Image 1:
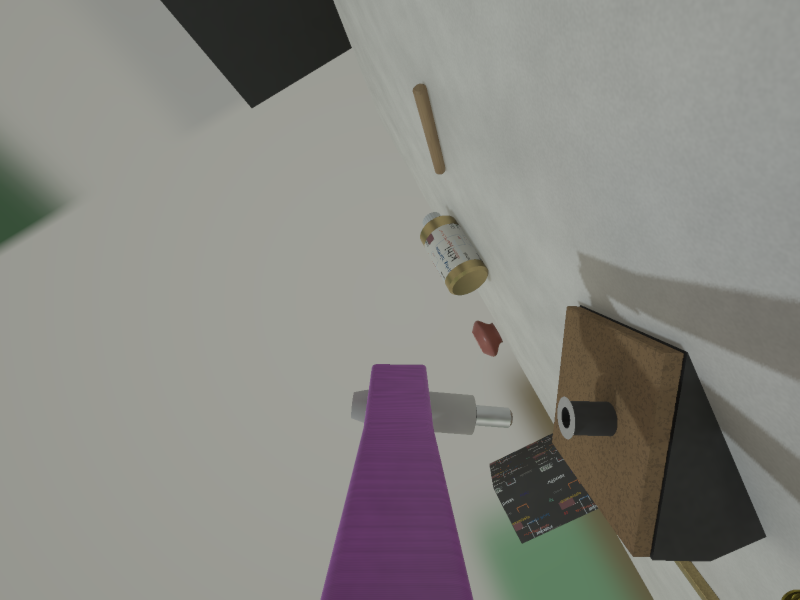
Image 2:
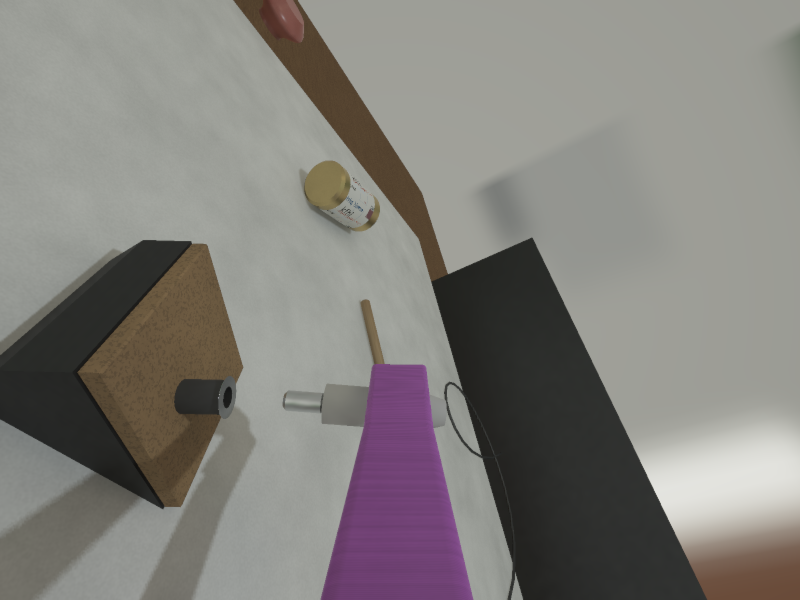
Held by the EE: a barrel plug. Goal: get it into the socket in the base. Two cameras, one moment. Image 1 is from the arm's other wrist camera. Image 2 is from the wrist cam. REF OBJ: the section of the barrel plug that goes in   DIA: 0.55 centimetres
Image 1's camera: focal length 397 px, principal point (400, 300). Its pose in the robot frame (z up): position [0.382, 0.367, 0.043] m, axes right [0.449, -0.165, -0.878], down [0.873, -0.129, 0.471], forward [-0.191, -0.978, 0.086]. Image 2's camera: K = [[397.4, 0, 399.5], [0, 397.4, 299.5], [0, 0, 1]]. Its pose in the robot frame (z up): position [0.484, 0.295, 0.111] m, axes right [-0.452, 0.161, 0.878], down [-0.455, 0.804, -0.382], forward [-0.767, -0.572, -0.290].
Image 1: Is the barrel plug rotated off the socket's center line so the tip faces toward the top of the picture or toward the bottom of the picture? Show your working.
Tip at (510, 417)
30 mm back along its center line: (403, 409)
If it were straight, that would be at (403, 415)
The difference has a component of 6.1 px toward the top of the picture
At about 3.75 px/mm, that's 6.1 / 3.75 = 1.6 mm
Its back end leans asin(1.6 / 30) = 3° that way, so its tip points toward the bottom of the picture
=> down

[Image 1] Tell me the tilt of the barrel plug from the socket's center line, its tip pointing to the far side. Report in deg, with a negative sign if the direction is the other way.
2
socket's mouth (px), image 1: (565, 417)
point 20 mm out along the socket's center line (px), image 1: (494, 416)
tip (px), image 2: (284, 400)
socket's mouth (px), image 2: (227, 397)
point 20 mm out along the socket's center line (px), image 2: (300, 399)
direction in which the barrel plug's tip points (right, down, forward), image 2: [-1.00, -0.09, -0.04]
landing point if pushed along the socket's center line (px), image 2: (226, 398)
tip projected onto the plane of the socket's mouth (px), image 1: (566, 419)
